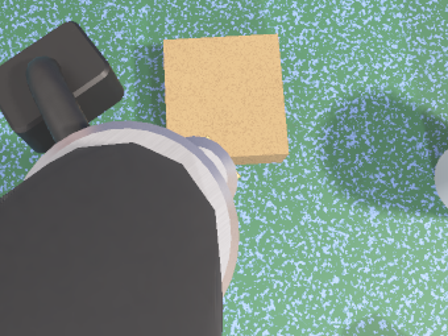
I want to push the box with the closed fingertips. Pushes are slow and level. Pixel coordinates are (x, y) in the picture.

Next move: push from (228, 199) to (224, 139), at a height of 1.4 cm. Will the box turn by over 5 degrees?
No.
